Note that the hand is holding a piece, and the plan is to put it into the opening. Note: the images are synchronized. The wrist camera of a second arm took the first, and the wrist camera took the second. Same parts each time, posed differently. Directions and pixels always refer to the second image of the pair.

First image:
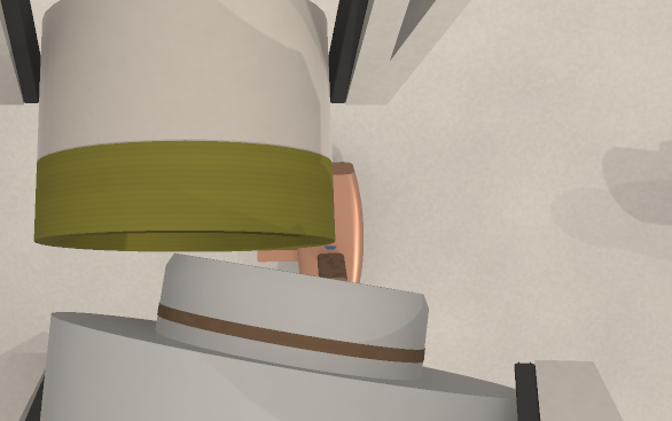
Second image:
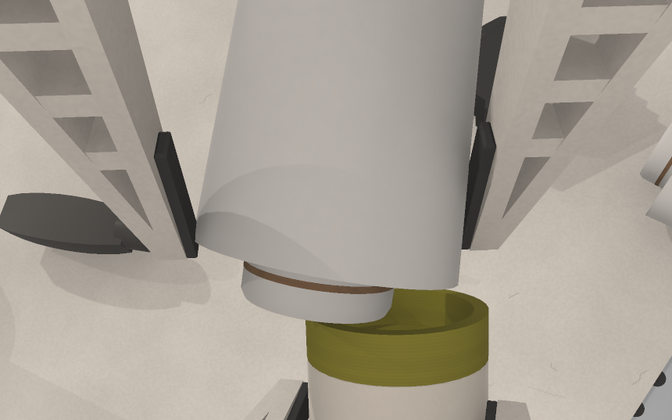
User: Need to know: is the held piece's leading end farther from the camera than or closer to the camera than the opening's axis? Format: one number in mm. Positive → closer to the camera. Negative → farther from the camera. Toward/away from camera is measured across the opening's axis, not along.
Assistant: 8.6
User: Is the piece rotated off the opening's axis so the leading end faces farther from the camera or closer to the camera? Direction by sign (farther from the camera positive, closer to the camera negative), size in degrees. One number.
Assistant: -1
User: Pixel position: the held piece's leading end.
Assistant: (315, 301)
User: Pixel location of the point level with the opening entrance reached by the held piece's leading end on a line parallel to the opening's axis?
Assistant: (316, 322)
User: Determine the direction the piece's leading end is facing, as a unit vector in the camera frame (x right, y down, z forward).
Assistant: [-0.14, 0.98, 0.15]

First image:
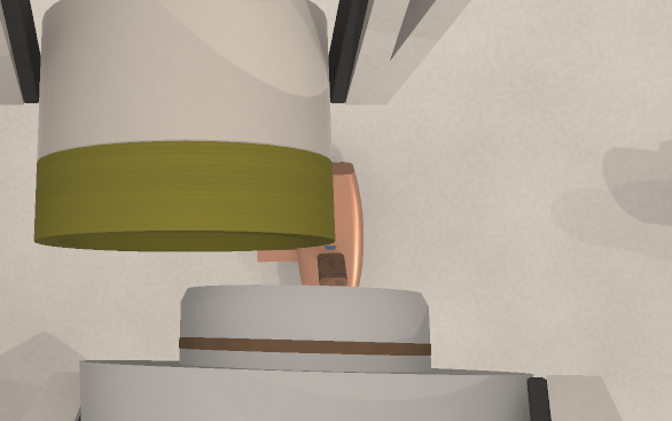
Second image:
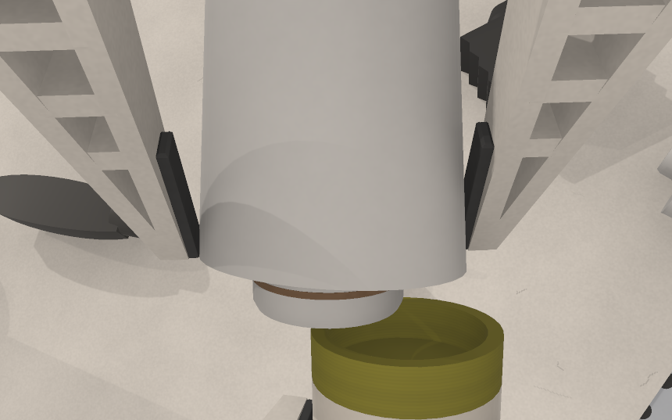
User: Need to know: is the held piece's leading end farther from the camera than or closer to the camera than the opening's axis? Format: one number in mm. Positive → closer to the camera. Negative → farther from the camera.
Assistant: 1.8
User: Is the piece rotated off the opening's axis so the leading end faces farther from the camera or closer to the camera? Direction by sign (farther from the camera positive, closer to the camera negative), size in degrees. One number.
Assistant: 2
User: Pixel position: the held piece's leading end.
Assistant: (328, 300)
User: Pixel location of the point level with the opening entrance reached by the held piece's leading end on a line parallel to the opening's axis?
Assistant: (328, 330)
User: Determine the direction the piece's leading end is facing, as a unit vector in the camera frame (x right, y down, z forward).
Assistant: [0.00, 0.97, 0.25]

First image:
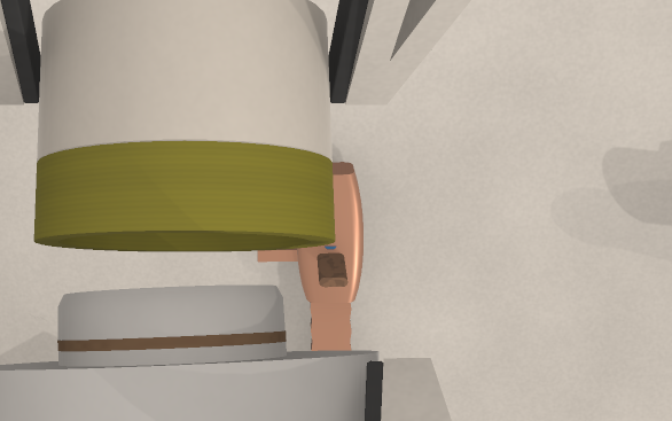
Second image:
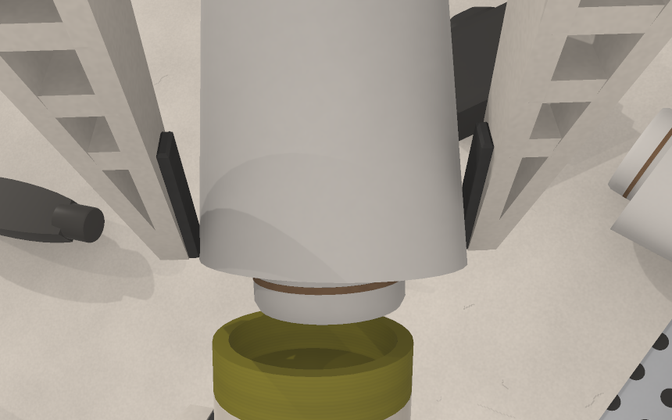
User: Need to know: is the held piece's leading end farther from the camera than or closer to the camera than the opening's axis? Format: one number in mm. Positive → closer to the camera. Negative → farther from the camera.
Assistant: -2.9
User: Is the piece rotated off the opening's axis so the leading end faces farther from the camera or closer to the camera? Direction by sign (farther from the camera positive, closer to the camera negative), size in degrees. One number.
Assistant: 0
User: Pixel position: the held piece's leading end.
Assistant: (330, 301)
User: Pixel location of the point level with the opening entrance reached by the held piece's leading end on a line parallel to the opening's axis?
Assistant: (329, 330)
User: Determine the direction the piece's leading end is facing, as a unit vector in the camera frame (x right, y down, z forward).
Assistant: [0.03, 0.98, 0.19]

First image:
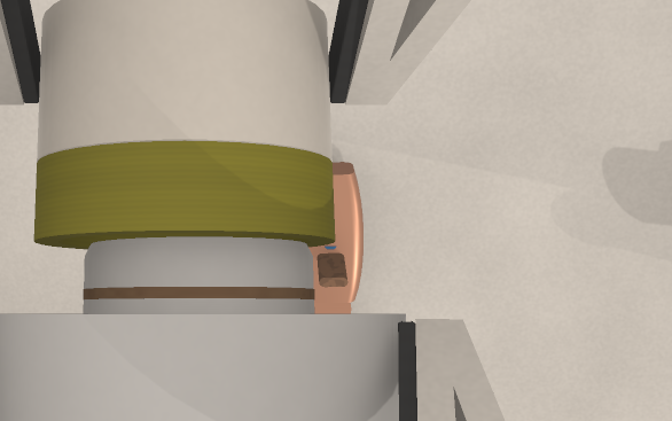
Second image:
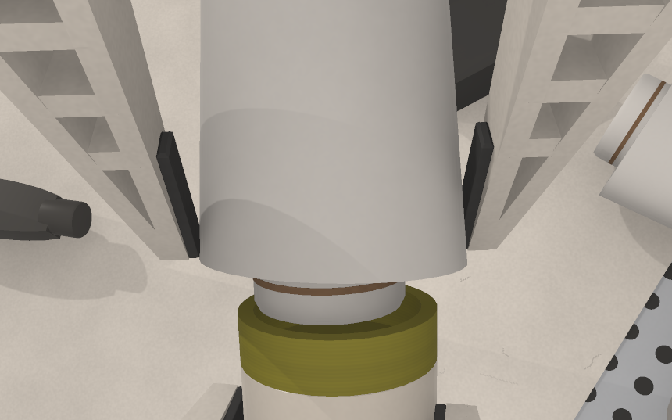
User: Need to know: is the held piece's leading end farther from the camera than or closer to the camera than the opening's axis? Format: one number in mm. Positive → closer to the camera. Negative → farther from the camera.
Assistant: -1.5
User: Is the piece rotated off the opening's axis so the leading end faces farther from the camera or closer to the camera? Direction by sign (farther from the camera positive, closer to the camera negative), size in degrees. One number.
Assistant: 0
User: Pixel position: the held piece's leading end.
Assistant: (329, 301)
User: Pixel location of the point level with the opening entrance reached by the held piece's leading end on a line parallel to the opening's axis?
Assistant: (330, 302)
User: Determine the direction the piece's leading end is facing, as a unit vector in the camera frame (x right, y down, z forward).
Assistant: [0.03, 0.98, 0.20]

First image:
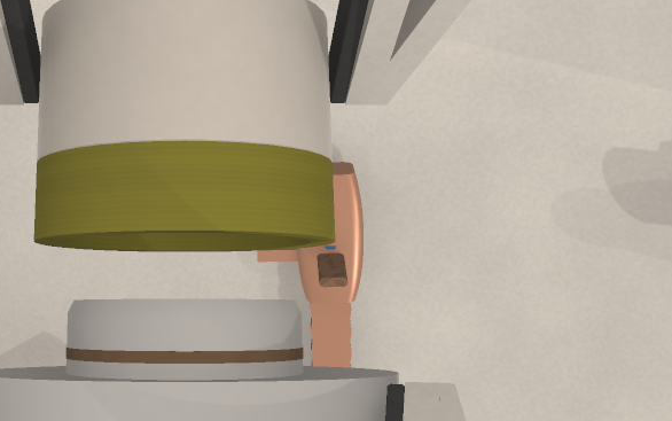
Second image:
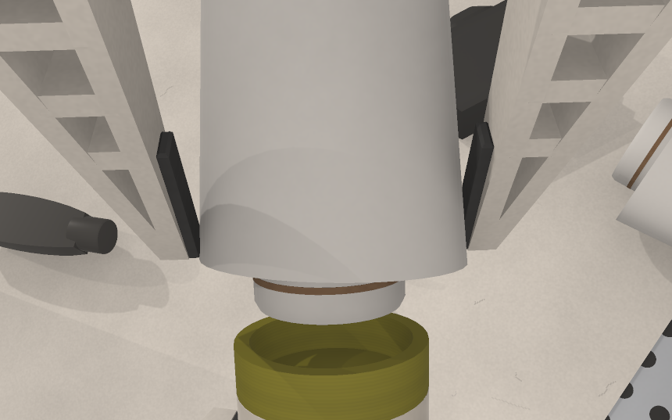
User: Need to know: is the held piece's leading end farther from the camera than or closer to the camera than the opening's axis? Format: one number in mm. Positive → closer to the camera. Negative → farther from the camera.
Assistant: 0.0
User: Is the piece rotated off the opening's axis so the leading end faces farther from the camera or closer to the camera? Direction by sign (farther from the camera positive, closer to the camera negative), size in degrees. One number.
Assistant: 0
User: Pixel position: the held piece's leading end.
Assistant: (330, 301)
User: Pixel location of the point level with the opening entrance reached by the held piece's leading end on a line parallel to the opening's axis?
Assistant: (331, 336)
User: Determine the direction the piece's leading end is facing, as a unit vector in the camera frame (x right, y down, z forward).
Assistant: [0.03, 0.98, 0.19]

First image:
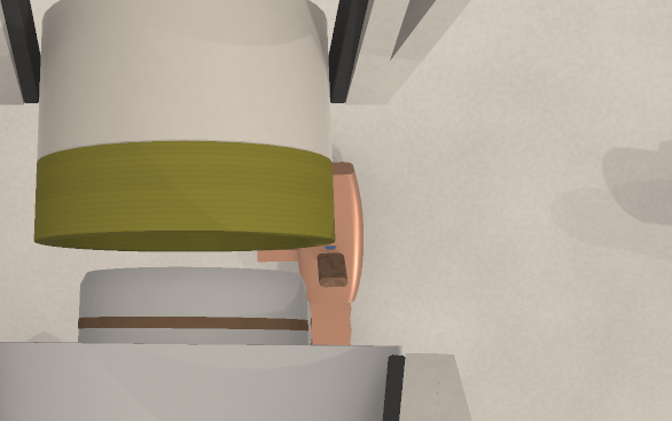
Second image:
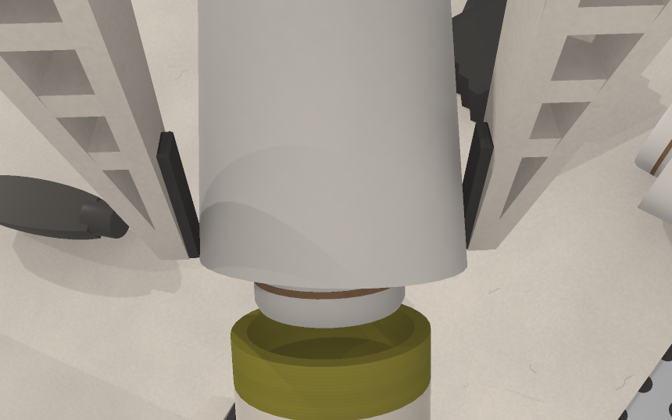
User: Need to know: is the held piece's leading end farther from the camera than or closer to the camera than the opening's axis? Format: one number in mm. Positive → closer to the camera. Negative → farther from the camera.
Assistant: -2.8
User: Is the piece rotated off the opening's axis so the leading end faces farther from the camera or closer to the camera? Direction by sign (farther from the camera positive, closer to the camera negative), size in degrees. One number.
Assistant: 2
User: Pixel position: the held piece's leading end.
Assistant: (330, 300)
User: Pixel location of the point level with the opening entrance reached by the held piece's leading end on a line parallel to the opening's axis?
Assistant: (330, 319)
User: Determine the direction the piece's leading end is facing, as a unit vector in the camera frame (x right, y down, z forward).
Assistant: [0.03, 0.97, 0.24]
